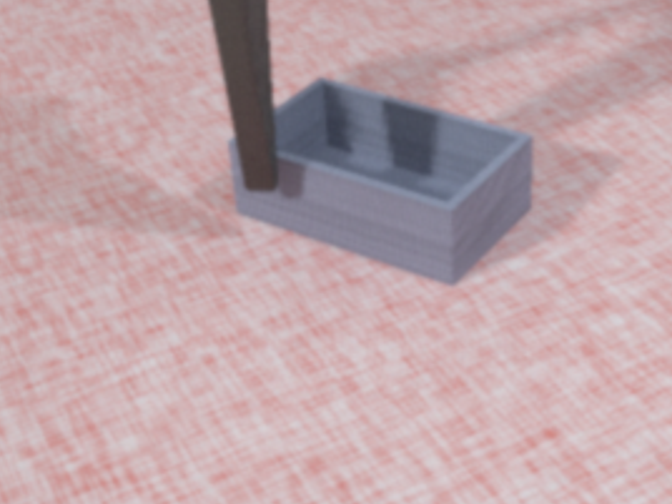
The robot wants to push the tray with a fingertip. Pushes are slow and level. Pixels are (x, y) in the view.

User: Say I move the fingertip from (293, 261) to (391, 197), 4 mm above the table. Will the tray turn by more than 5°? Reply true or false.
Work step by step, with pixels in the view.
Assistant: In the view, it goes mostly right.
The center of mass is at (382, 183). Projected to the push's height, it's at (383, 201).
The push's line passes through the center of mass.
Pushing right, through the center of mass, slides it with almost no turn.
Answer: false
